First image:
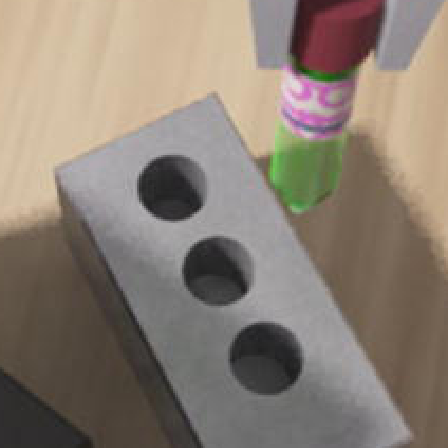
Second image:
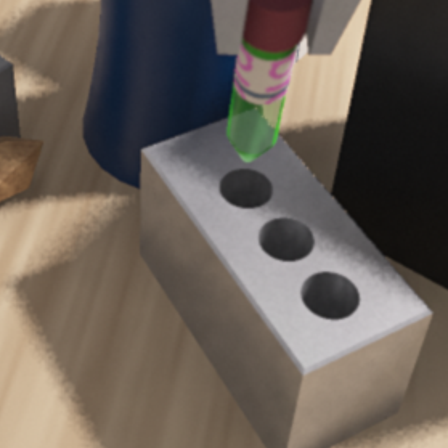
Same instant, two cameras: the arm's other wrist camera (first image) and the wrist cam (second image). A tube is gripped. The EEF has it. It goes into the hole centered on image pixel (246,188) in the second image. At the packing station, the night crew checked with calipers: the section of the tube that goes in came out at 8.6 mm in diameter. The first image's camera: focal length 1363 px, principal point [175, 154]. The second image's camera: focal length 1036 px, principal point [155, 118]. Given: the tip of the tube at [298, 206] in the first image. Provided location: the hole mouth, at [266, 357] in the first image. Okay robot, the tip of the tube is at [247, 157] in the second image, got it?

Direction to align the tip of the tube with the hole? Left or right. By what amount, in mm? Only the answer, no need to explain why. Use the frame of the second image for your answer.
0.4 mm right
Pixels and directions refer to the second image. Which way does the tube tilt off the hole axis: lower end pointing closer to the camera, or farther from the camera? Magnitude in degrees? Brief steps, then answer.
Lower end at [247, 157]
30 mm back along its center line: [266, 52]
If it were straight, that would be at [263, 24]
The difference has a component of 24.1 px closer to the camera
At about 4.12 px/mm, that's 24.1 / 4.12 = 5.8 mm
Its upper end leans asin(5.8 / 30) = 11° that way, so its lower end points farther from the camera
=> 11° farther
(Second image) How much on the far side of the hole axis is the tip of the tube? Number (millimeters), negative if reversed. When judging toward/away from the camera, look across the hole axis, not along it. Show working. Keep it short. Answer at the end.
The second image: lower end at [247, 157], hole at [246, 188]
The first image: lower end at [298, 206], hole at [266, 357]
Let g be the gap along the axis, d the offset away from the second image's camera, and s the offset to the right in the second image
s ≈ -0.4 mm
In the second image it looks 5.5 mm out along the axis: 0.67 g + 0.74 d = 5.5
In the first image it looks 20.4 mm out along the axis: 0.25 g - 0.95 d - 0.18 s = 20.4
Solving: g = 24.7 mm, d = -14.9 mm
=> -14.9
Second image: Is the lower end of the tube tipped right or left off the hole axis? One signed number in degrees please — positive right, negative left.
-2
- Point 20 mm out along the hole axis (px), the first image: [278, 321]
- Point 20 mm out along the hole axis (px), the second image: [254, 117]
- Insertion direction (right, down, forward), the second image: [-0.02, 0.72, 0.70]
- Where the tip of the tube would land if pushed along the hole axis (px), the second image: [237, 244]
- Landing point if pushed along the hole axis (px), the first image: [281, 262]
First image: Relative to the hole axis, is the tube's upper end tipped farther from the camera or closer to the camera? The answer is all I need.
Farther
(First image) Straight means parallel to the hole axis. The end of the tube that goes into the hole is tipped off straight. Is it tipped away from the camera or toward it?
toward
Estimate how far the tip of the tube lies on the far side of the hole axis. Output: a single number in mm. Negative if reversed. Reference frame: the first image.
14.7
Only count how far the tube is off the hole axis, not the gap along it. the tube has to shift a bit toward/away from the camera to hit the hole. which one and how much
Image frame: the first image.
toward, 14.7 mm
